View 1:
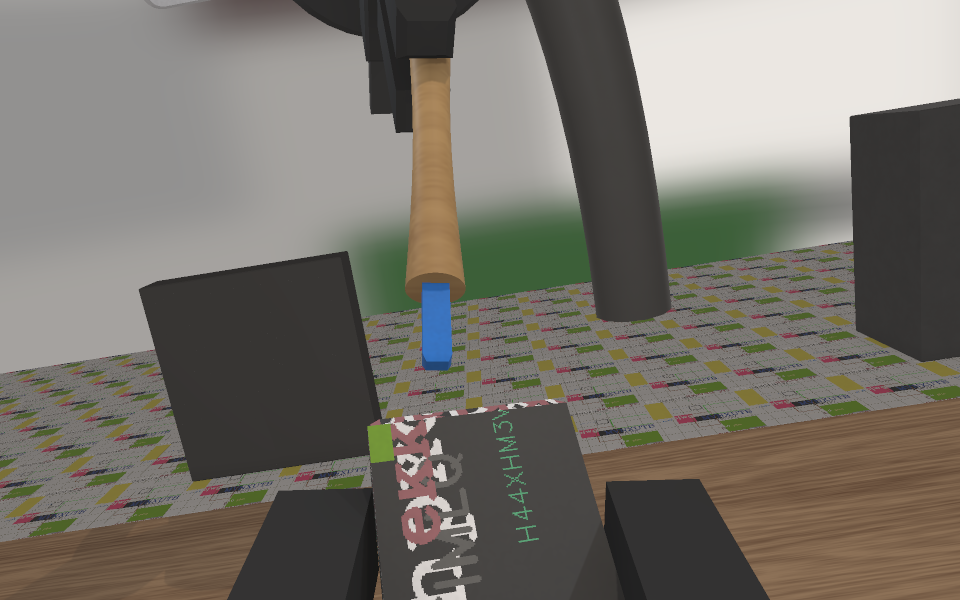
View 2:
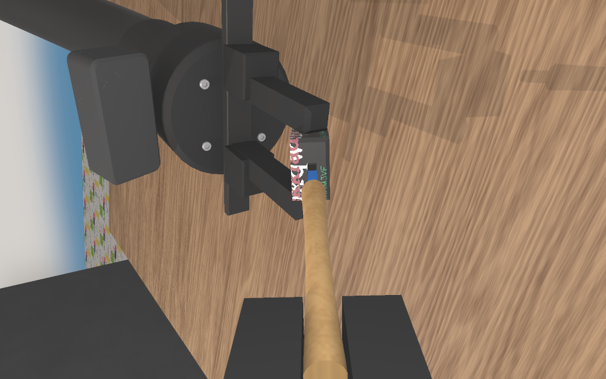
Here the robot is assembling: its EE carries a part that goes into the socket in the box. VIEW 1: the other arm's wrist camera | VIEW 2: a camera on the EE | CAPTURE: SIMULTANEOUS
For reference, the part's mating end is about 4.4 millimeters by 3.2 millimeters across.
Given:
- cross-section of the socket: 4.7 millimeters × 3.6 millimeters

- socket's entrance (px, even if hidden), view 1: (456, 433)
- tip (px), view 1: (437, 365)
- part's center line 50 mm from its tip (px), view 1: (432, 149)
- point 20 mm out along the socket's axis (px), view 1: (435, 317)
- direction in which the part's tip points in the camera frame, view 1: [0.06, 0.78, -0.62]
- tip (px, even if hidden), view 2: (312, 174)
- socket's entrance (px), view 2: (312, 169)
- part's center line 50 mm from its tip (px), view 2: (317, 254)
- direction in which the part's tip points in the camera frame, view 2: [-0.01, -0.44, 0.90]
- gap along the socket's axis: 1.12 cm
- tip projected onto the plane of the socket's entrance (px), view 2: (312, 166)
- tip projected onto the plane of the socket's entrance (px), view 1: (449, 434)

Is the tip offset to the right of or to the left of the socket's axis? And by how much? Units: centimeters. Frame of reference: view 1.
left, 0.11 cm

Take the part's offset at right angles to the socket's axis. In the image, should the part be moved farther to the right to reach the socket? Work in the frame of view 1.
Yes

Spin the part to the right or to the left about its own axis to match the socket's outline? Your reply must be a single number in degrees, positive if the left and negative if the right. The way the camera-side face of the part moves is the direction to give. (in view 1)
0

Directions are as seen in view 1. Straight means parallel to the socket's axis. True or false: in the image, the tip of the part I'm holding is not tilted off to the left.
False

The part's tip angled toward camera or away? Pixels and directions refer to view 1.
toward

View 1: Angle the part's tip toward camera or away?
away
